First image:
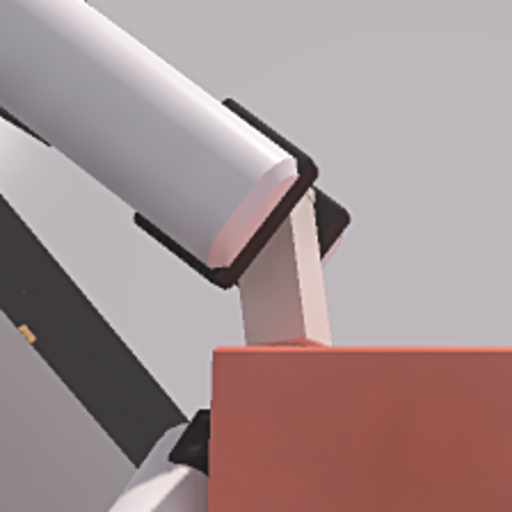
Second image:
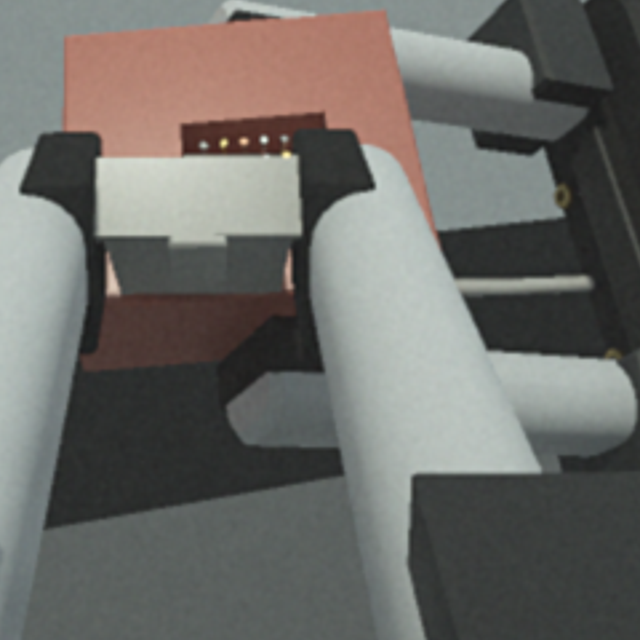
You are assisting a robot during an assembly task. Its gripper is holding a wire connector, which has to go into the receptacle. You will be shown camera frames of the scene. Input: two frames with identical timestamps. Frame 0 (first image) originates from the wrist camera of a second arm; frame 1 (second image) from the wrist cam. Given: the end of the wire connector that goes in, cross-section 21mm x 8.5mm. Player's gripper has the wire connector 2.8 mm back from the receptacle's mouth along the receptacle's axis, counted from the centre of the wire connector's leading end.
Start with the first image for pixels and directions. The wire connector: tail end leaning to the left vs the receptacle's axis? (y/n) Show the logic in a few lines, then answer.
Leading end at (292, 348)
10 mm back along its center line: (284, 283)
If it were straight, that would be at (293, 282)
The difference has a component of 9.4 px to the left
At about 6.68 px/mm, that's 9.4 / 6.68 = 1.4 mm
Its tail end leans asin(1.4 / 10) = 8° that way, so its leading end points to the right
Answer: Yes
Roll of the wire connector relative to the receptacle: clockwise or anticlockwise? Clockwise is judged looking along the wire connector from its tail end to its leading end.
Clockwise
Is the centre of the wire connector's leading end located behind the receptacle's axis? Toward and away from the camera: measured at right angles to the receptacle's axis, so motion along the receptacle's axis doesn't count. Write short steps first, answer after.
The first image: leading end at (292, 348), receptacle at (416, 362)
The second image: leading end at (199, 261), receptacle at (255, 144)
Let g be the gap along the axis, d the offset away from the first image's camera, and s the offset to the right in the first image
s ≈ -17.8 mm
In the first image it looks 2.0 mm out along the axis: 1.0 g - 0.08 d - 0.01 s = 2.0
In the second image it looks -7.1 mm across the axis (right is positive): -0.98 d - 0.2 s = -7.1
Solving: g = 2.7 mm, d = 10.9 mm
Answer: Yes
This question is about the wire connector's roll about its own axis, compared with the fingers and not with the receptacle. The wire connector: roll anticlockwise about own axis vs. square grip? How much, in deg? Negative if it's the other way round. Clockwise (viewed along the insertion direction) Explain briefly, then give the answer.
Across its leading end, its midline runs from (264, 352) to (320, 344)
Square in the fingers, that would run from (264, 352) to (320, 344)
So it's rolled about 0°
Answer: 0
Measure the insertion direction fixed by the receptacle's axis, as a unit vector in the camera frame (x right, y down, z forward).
[0.00, 0.99, -0.12]
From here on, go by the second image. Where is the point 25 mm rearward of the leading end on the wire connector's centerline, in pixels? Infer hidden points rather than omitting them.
(197, 199)
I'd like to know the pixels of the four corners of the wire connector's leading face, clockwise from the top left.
(121, 231), (277, 229), (280, 293), (120, 294)
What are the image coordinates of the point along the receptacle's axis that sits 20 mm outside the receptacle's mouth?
(256, 67)
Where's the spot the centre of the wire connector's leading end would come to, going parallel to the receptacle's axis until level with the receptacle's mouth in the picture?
(200, 270)
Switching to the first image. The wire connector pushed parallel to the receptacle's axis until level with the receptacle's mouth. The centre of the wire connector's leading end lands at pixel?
(292, 367)
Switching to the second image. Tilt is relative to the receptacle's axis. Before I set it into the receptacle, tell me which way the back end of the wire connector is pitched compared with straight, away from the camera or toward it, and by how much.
Toward the camera by 8°
